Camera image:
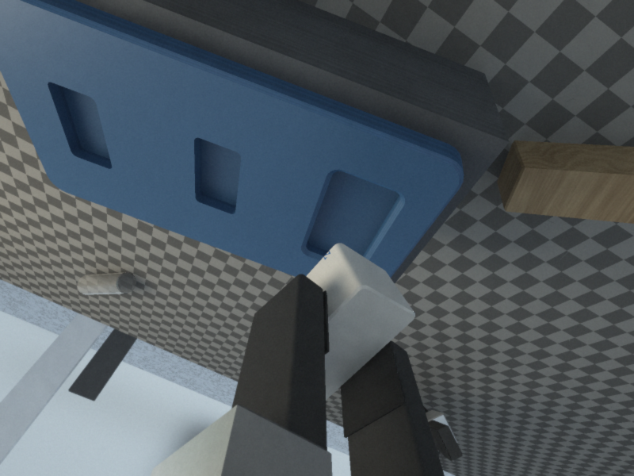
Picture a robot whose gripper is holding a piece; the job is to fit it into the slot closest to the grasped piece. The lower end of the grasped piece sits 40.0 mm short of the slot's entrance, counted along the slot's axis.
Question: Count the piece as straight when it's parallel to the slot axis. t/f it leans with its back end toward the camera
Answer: true
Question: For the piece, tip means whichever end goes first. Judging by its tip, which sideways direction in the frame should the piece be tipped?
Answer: Right
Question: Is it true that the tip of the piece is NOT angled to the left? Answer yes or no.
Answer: no
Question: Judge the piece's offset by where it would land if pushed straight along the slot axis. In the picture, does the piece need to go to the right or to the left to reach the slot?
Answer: It needs to go to the right.
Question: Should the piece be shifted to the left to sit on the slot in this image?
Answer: No
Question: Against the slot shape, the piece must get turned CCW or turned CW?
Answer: CCW
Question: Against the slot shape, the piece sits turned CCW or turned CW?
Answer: CW
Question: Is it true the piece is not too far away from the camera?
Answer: No
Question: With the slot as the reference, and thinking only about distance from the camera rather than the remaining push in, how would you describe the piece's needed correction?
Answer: Closer to the camera
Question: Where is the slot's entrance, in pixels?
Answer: (347, 228)
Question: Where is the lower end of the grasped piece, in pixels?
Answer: (319, 304)
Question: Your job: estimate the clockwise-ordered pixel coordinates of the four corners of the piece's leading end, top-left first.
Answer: (337, 242), (385, 272), (304, 354), (252, 336)
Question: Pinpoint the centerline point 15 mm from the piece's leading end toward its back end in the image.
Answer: (331, 336)
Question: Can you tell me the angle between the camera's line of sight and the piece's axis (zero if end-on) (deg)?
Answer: 46.4°
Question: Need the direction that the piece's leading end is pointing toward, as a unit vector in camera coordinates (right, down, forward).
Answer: [-0.25, -0.53, 0.81]
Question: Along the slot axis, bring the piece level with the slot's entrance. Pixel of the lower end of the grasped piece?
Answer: (339, 229)
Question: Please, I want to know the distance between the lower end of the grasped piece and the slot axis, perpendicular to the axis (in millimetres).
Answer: 3.4 mm
